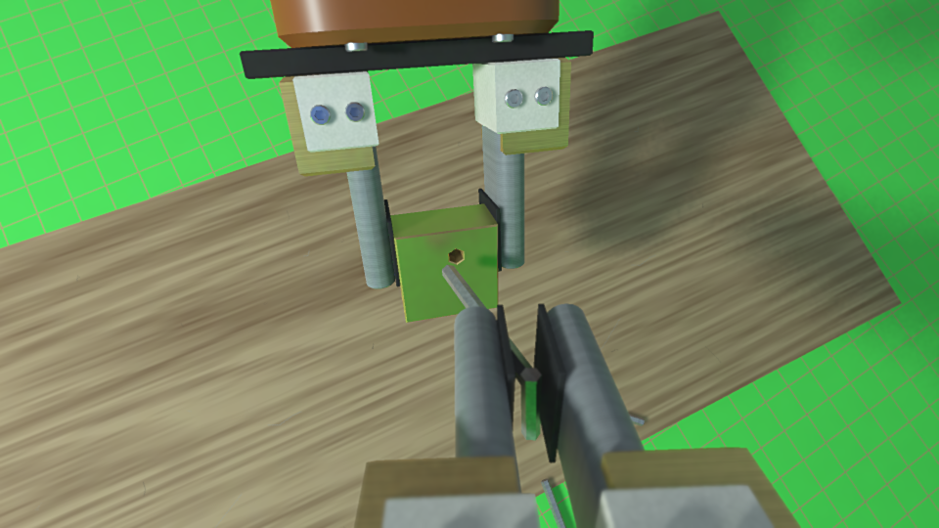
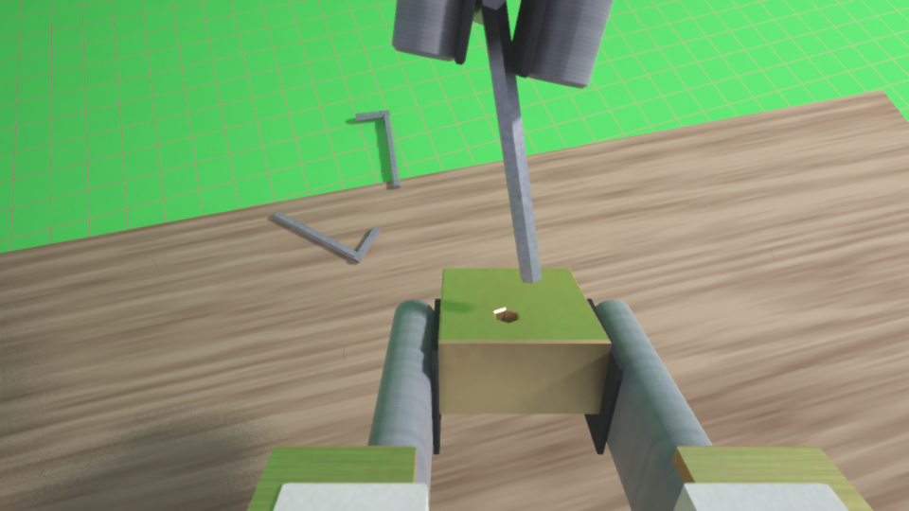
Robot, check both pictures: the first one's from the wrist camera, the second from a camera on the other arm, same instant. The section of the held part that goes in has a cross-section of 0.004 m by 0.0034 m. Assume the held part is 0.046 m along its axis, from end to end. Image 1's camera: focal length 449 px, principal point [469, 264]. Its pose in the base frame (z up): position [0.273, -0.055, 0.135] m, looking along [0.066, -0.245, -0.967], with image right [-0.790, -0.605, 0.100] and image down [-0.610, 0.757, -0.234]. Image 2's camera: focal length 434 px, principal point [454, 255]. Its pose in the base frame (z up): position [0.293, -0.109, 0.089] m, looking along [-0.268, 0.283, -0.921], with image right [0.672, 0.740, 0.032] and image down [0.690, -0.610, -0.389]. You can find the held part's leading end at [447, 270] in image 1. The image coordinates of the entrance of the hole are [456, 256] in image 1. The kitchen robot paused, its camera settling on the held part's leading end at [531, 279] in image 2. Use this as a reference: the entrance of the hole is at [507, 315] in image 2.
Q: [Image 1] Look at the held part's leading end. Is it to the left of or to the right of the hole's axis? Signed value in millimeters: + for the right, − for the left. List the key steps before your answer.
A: Tip at [447, 270], hole at [456, 256]
Gap along the axis ≈ 7.8 mm
Pushed straight in, it lands at [443, 256]
Its miss has a component of 12.5 px to the left
Scale that way ≈ 3.49 px/mm
Offset = 12.5 / 3.49 = 3.6 mm
So: -3.6
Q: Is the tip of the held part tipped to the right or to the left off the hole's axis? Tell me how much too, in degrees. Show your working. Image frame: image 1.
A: Tip at [447, 270]
30 mm back along its center line: [497, 336]
If it were straight, that would be at [472, 340]
The difference has a component of 24.3 px to the right
At about 4.63 px/mm, that's 24.3 / 4.63 = 5.2 mm
Its rear end leans asin(5.2 / 30) = 10° that way, so its tip points to the left
So: left, 10°
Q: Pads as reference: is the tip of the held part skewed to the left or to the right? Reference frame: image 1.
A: left
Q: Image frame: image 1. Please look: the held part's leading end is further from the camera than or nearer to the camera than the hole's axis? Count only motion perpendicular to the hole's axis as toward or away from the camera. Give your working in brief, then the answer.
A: Image 1: tip at [447, 270], hole at [456, 256]
Image 2: tip at [531, 279], hole at [507, 315]
Let g be the gap along the axis, d the offset away from image 1's camera, and s the offset to the right in image 1
s ≈ -3.6 mm
In image 1 it looks 2.5 mm out along the axis: 0.51 g + 0.86 d + 0.02 s = 2.5
In image 2 it looks 6.6 mm out along the axis: 0.85 g + 0.48 d - 0.2 s = 6.6
Solving: g = 7.9 mm, d = -1.7 mm
So: nearer
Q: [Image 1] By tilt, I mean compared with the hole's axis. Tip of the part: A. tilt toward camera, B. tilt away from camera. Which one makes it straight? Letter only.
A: B
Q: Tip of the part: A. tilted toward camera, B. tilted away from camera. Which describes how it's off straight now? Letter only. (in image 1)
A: A
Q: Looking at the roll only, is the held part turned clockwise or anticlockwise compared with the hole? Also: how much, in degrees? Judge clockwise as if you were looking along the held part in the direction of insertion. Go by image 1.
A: anticlockwise, 3°
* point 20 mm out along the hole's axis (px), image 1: [471, 294]
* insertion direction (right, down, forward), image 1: [-0.22, -0.49, 0.85]
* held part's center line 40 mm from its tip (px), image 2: [497, 31]
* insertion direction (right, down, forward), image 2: [0.00, 0.92, 0.40]
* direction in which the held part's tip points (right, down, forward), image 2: [0.19, 0.91, 0.37]
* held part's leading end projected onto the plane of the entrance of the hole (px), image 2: [528, 316]
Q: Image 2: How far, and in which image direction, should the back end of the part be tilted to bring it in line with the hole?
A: 11° to the right
